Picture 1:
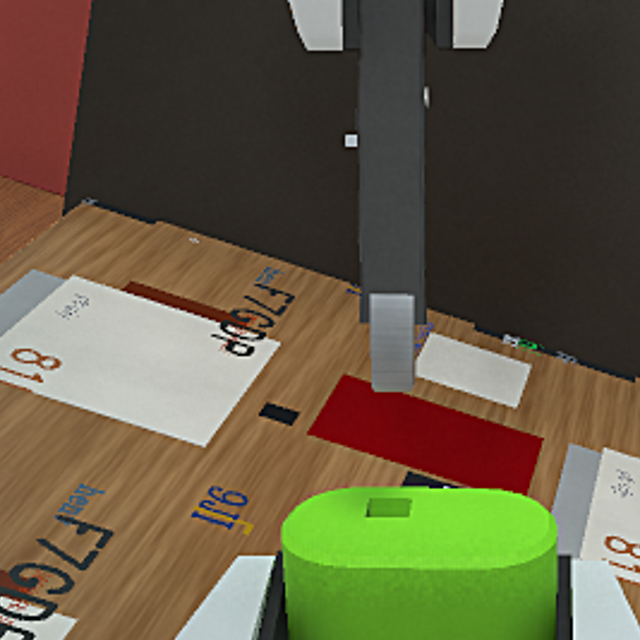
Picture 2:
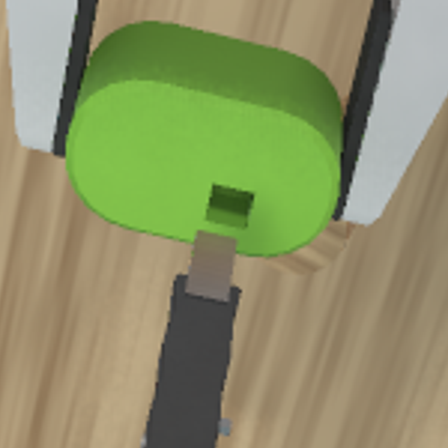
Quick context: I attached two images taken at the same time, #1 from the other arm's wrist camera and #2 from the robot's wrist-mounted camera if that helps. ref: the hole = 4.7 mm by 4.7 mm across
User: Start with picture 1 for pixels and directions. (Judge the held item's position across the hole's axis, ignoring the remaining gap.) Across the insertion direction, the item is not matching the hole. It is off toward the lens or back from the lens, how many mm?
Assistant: Toward the lens, 3.8 mm.

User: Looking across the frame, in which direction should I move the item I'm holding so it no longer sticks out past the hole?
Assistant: To the left.

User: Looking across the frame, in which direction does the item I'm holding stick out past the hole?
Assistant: To the right.

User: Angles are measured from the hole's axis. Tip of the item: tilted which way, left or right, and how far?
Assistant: 2° to the left

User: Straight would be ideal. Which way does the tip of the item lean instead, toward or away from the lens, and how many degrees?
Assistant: Toward the lens, 12°

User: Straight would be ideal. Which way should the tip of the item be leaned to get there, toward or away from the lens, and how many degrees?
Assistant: Away from the lens, 12°
